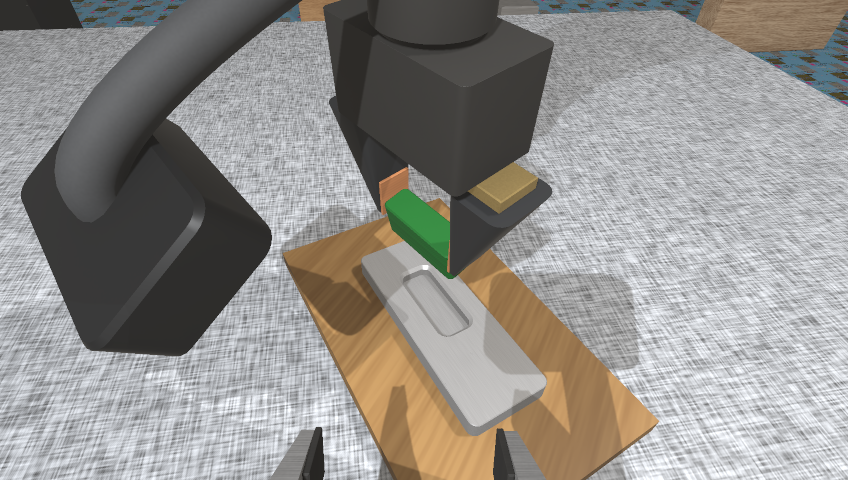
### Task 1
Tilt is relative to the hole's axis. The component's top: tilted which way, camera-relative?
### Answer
Toward the camera.
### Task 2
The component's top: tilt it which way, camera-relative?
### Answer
Away from the camera.
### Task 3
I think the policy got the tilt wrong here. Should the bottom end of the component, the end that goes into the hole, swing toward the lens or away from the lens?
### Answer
toward
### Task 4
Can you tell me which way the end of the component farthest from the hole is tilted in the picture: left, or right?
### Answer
Left
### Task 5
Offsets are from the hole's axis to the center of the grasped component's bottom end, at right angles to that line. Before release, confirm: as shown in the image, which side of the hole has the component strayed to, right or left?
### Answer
Left
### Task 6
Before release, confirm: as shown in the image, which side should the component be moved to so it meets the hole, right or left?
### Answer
Right
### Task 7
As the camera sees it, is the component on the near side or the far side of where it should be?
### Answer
the near side
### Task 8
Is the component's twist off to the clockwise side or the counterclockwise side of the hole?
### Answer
counterclockwise
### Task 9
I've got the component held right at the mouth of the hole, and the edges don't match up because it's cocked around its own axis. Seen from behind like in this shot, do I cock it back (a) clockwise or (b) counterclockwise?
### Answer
a
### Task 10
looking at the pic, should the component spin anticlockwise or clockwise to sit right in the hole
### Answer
clockwise
